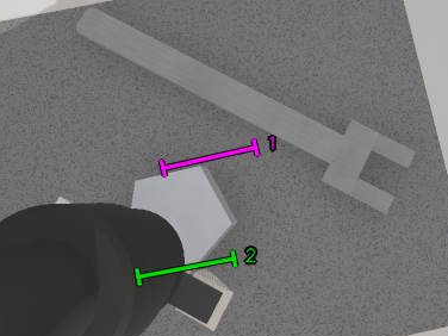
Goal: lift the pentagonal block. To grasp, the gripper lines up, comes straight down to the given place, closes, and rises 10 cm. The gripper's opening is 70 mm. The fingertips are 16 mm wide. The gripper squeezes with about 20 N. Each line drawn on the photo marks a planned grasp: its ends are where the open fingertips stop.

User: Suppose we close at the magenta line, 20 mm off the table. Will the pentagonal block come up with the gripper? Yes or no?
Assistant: No
